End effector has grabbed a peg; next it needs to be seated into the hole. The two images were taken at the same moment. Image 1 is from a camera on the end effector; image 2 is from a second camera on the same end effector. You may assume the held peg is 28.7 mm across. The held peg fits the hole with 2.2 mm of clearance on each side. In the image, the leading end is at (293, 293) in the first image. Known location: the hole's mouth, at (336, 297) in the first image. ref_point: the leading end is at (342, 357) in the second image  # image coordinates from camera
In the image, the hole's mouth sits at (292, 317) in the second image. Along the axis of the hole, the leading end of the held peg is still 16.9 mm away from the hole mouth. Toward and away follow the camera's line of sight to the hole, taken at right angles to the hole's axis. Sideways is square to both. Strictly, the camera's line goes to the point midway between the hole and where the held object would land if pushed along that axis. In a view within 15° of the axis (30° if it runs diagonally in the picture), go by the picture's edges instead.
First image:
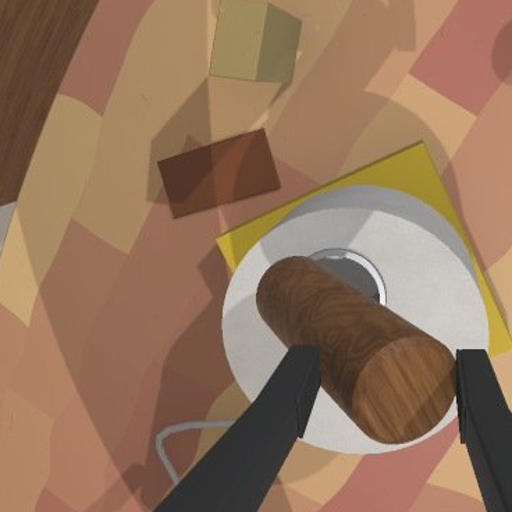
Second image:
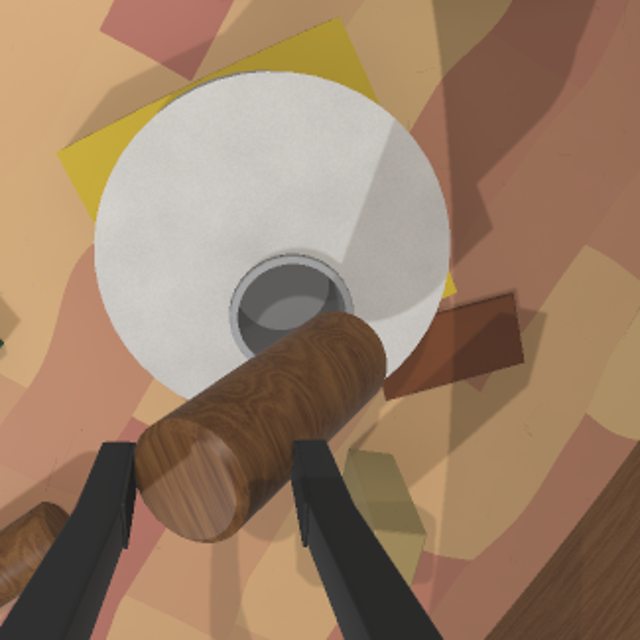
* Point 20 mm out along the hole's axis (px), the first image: (329, 316)
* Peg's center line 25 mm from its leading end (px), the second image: (306, 386)
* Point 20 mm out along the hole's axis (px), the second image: (298, 337)
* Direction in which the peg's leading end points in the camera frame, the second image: [0.50, -0.37, 0.78]
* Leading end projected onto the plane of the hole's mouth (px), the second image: (334, 338)
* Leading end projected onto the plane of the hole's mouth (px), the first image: (302, 279)
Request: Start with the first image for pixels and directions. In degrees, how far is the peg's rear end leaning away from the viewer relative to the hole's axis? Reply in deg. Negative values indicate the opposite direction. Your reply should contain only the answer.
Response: -16
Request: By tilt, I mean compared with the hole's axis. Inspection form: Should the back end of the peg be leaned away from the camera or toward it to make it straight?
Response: The back end should be leaned 16° away from the camera.
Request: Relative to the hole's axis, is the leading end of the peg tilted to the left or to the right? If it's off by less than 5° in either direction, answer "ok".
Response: Left
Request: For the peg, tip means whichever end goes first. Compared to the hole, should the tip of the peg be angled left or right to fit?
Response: Right.
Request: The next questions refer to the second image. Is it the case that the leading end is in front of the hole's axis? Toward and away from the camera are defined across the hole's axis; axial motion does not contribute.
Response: No
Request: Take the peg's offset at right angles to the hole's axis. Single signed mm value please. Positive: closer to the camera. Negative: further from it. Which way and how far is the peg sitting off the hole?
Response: -11
